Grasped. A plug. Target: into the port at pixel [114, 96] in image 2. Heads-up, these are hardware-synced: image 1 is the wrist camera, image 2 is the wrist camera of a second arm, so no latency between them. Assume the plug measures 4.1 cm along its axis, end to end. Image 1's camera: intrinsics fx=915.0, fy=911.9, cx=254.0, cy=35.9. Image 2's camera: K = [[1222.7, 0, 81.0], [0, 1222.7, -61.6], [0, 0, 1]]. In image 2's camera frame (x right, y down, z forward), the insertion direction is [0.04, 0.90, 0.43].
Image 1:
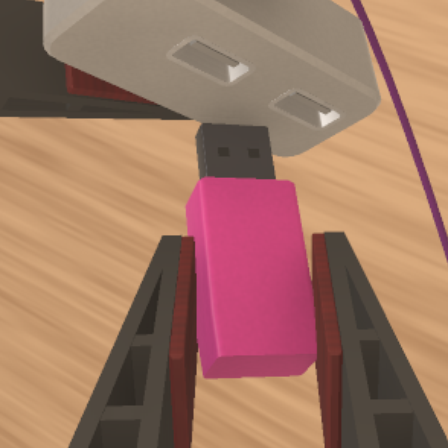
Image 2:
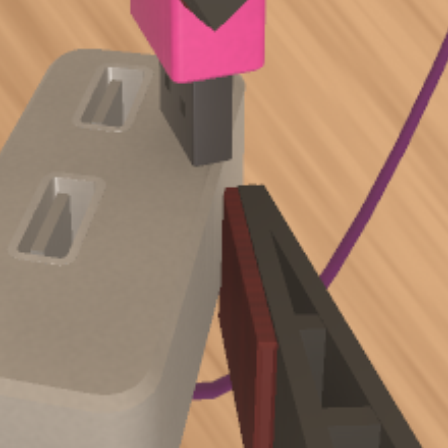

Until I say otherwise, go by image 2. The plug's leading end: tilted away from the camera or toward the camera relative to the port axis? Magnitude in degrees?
0°
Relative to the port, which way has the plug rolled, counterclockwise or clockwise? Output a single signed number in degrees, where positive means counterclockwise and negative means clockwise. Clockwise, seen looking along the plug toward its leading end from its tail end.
30
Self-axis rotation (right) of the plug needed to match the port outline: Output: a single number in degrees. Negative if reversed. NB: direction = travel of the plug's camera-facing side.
-30
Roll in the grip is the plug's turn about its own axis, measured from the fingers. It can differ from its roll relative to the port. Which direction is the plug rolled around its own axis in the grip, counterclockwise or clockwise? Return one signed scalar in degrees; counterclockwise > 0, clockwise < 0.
-17
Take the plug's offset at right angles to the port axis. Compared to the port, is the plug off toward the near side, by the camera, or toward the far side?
Toward the near side, 10 mm.
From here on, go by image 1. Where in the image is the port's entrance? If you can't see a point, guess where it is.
(308, 110)
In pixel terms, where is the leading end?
(231, 130)
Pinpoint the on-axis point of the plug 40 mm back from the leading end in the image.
(261, 362)
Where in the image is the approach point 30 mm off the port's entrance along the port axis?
(339, 273)
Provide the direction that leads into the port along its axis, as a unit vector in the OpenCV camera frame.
[-0.12, -0.79, 0.60]
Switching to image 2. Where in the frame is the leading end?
(194, 134)
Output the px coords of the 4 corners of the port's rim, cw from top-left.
(106, 66), (147, 71), (122, 127), (78, 122)
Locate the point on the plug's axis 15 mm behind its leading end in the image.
(194, 17)
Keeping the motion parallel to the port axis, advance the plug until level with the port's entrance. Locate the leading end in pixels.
(194, 143)
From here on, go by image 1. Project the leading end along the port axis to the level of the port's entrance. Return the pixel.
(230, 125)
